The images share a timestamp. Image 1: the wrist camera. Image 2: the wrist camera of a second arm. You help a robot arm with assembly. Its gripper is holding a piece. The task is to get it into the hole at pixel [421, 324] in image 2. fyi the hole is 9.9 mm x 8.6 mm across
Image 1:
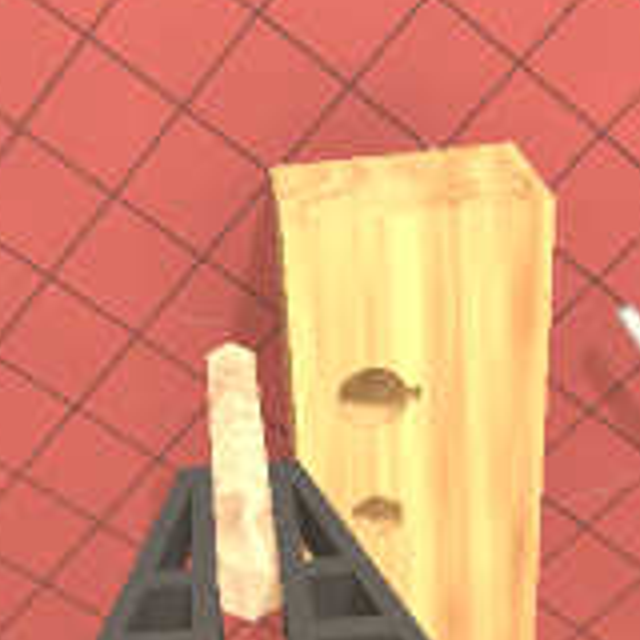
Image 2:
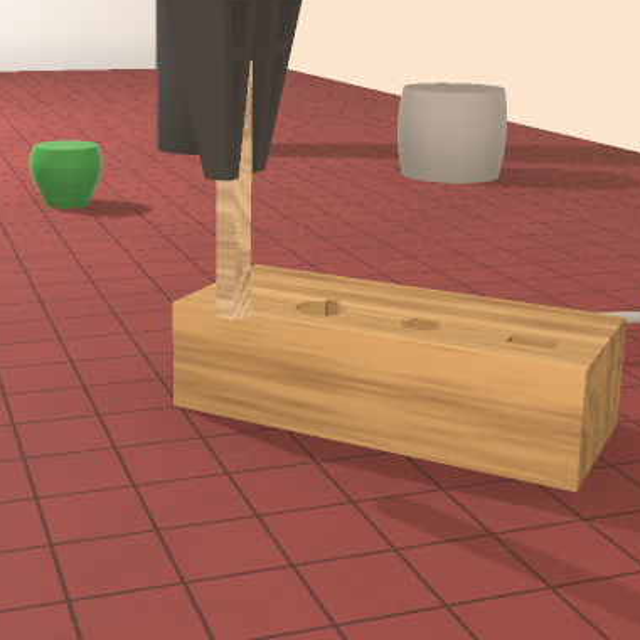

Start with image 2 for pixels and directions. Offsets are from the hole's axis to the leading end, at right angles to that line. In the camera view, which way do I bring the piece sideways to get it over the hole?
To the right
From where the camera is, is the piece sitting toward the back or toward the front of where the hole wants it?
front
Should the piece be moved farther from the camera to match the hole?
Yes
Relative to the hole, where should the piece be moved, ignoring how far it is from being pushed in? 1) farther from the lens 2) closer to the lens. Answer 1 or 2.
1
